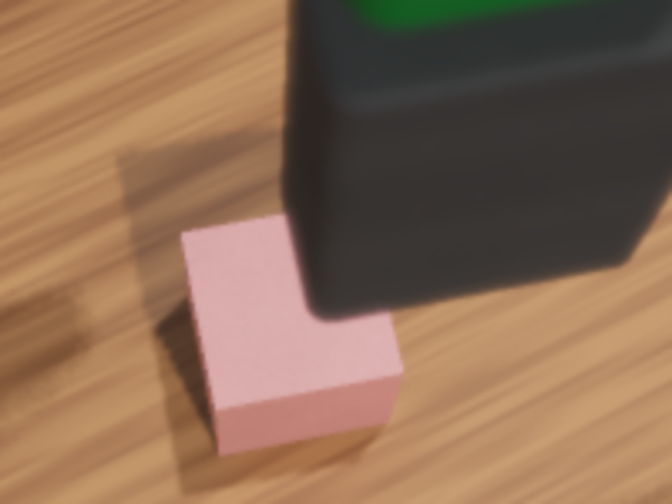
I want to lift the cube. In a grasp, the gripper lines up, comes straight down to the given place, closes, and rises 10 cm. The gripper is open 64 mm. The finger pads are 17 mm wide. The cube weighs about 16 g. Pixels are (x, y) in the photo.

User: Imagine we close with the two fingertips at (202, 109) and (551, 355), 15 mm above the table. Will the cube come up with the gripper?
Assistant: No
